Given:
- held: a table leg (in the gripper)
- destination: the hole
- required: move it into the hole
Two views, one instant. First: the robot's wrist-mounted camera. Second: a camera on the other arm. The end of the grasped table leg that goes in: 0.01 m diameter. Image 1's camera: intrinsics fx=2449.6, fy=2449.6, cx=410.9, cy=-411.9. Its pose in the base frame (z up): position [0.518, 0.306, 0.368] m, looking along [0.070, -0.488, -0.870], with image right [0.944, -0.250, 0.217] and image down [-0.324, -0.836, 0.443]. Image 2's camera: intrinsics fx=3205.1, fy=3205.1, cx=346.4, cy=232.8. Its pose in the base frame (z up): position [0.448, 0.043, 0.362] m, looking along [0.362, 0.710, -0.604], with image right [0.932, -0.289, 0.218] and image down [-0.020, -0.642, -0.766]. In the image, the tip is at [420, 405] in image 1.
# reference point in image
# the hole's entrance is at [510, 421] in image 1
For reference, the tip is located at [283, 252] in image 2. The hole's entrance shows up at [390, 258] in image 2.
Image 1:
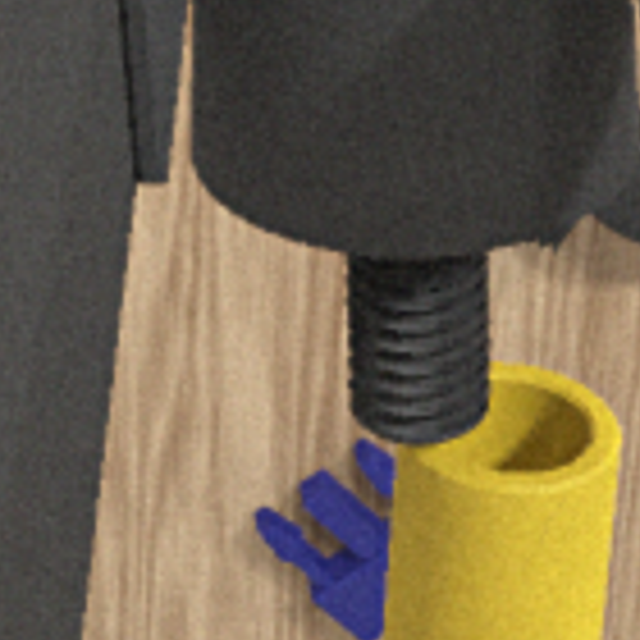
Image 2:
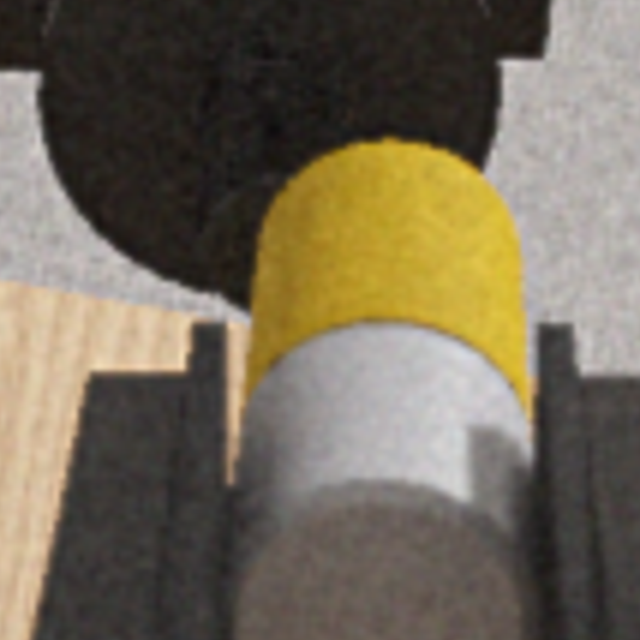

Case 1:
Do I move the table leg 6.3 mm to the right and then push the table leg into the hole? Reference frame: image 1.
No. Swing the table leg's tail end 5° to the right and 2° away from the viewer, pivoting on its tip. Then make that move, and slide it straight in.
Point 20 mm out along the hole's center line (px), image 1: [533, 157]
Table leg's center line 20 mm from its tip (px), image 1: [415, 144]
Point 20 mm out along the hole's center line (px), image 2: [394, 116]
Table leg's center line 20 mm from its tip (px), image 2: [271, 103]
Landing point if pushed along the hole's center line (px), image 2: [282, 259]
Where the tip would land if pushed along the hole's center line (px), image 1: [419, 415]
